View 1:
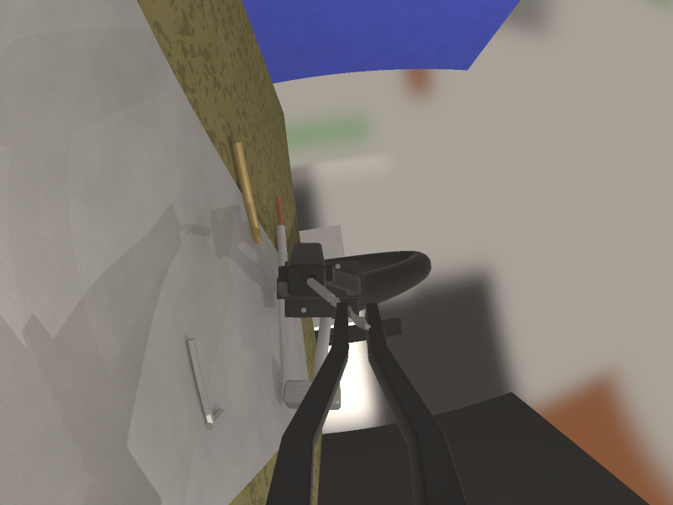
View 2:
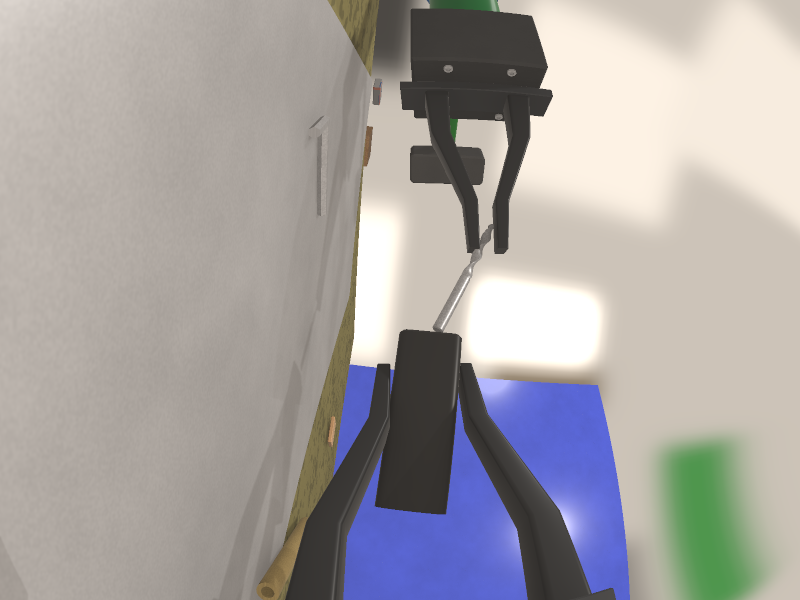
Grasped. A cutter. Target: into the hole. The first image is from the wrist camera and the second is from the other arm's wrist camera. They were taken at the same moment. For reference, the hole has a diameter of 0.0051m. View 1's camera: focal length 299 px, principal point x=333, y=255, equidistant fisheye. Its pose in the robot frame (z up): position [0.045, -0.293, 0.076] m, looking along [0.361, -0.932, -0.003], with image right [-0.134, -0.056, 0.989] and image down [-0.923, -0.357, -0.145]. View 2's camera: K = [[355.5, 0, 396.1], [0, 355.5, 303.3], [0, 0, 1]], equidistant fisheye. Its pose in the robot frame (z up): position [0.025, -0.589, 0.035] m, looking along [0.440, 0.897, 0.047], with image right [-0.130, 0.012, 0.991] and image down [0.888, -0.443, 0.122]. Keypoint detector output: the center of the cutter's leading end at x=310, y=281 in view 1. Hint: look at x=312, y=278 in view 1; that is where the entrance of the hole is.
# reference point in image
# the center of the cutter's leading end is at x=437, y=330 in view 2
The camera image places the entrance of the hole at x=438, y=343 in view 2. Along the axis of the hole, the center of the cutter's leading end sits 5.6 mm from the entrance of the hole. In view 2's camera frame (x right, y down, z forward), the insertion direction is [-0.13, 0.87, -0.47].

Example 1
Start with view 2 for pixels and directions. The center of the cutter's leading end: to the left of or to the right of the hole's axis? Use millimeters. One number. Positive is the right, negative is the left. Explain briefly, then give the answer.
Leading end at x=437, y=330, hole at x=438, y=343
Gap along the axis ≈ 5.6 mm
Pushed straight in, it lands at x=436, y=342
Its miss has a component of 2.8 px to the left
Scale that way ≈ 2.46 px/mm
Offset = 2.8 / 2.46 = 1.1 mm
=> -1.1
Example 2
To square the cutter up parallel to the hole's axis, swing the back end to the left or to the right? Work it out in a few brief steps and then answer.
Leading end at x=437, y=330
50 mm back along its center line: x=482, y=245
If it were straight, that would be at x=444, y=236
The difference has a component of 37.9 px to the right
At about 2.06 px/mm, that's 37.9 / 2.06 = 18.4 mm
Its back end leans asin(18.4 / 50) = 22° that way, so its leading end points to the left
=> left
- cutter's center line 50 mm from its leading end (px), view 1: x=351, y=314
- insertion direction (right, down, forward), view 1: [-0.08, -0.24, 0.97]
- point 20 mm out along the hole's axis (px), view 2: x=442, y=300
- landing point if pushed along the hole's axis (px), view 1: x=310, y=278
